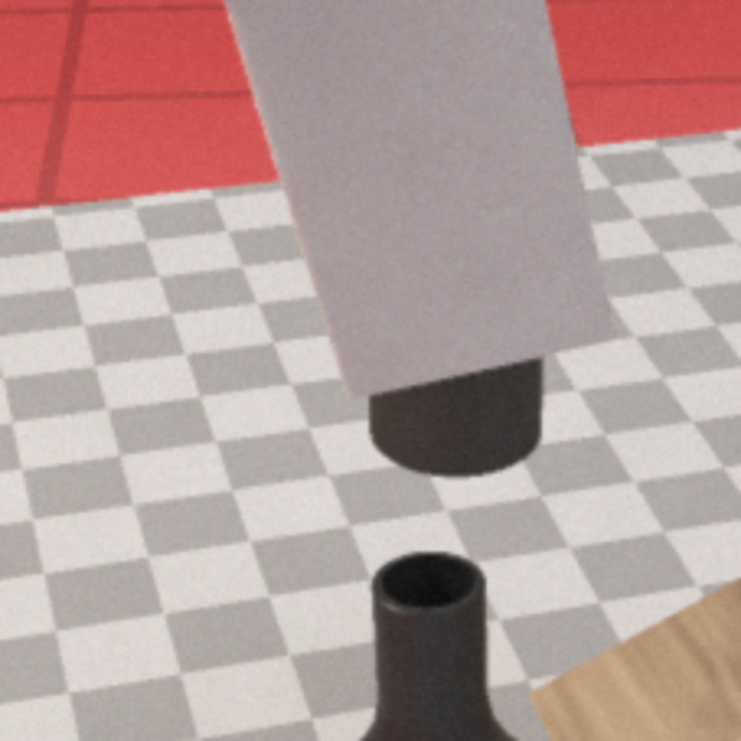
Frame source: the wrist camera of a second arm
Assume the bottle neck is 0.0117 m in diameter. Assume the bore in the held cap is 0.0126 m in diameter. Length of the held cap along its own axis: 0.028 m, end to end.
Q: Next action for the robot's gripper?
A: Move the held cap 3.2 mm left. Then slide it straight on.

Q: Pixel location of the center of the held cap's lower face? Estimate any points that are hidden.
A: [455, 432]

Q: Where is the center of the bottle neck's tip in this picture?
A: [428, 581]

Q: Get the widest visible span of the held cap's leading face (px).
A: 172 px

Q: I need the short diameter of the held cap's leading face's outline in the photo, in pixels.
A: 91 px

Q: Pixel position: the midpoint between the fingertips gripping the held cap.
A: [466, 268]

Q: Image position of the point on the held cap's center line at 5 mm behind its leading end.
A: [456, 388]

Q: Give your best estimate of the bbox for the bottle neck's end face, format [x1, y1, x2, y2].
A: [371, 549, 485, 613]

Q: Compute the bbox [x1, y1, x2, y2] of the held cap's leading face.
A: [369, 388, 541, 479]

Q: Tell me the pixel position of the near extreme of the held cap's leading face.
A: [457, 479]

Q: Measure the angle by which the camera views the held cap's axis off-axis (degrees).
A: 58°

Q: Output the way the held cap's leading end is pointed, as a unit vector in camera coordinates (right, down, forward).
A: [-0.06, 0.81, 0.59]

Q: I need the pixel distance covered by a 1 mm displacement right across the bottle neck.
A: 9.9

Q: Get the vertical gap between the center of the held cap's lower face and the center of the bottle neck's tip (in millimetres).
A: 17.4 mm

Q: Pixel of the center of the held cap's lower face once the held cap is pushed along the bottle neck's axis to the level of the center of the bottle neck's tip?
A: [460, 580]

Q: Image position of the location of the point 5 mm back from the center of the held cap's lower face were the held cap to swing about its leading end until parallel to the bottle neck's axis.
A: [454, 387]
